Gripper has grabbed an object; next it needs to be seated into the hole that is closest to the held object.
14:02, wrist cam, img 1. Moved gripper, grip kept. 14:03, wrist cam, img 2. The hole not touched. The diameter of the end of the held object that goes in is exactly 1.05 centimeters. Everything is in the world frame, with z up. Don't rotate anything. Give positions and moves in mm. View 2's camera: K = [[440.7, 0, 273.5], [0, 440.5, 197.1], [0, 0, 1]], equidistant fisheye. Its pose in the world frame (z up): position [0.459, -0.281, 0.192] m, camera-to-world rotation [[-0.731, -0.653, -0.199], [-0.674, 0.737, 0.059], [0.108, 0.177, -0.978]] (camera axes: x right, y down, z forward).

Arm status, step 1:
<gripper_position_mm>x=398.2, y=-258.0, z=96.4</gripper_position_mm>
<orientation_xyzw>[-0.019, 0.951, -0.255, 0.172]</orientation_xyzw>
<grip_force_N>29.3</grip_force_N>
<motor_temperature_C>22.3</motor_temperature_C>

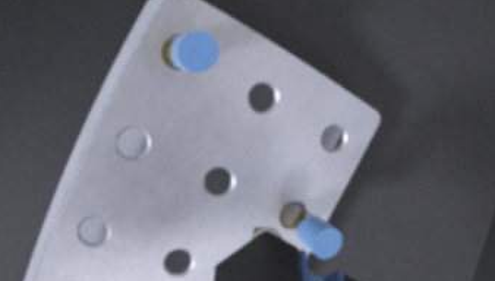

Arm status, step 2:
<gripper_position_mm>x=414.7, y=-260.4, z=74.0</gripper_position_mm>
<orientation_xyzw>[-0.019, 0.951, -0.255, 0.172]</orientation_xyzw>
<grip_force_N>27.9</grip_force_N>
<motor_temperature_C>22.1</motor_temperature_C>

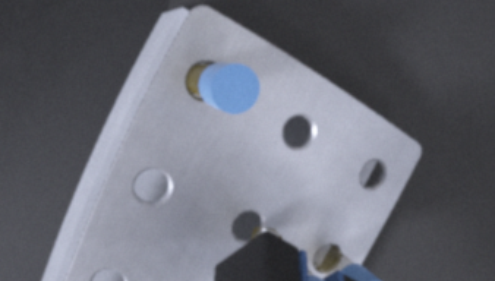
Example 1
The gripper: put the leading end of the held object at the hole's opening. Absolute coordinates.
x=417.2, y=-259.2, z=73.0
